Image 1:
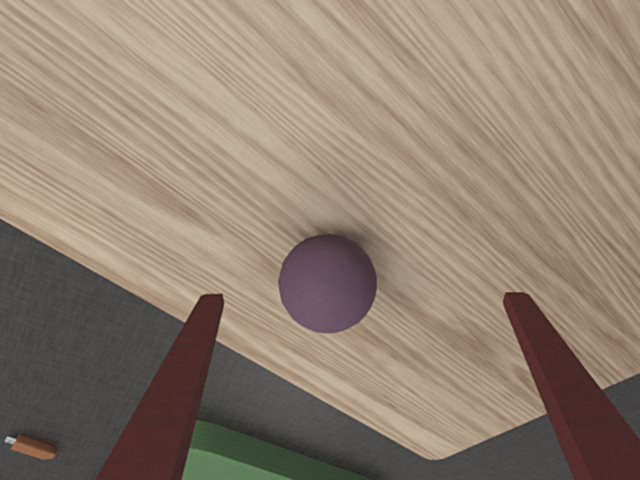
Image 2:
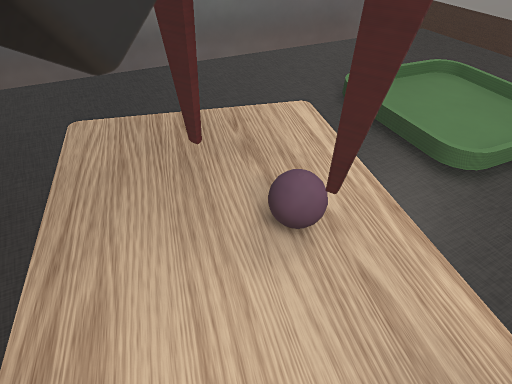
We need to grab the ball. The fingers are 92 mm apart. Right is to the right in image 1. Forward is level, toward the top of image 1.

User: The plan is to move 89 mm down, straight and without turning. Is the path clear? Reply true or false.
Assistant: false

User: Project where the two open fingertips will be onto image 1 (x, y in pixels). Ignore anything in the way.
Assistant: (257, 168) and (447, 165)
